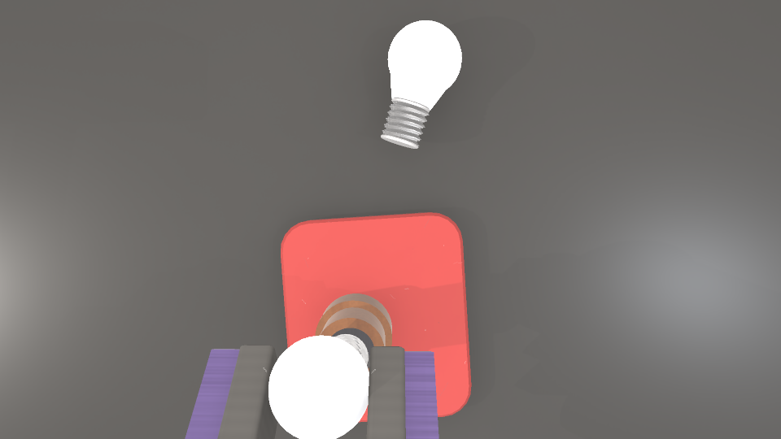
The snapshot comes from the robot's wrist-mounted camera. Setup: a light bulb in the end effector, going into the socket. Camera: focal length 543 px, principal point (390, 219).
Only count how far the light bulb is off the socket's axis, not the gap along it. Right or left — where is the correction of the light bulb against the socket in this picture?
Right

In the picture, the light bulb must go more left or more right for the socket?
More right

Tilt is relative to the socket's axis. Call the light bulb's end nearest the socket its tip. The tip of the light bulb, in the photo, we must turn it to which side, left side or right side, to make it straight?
left
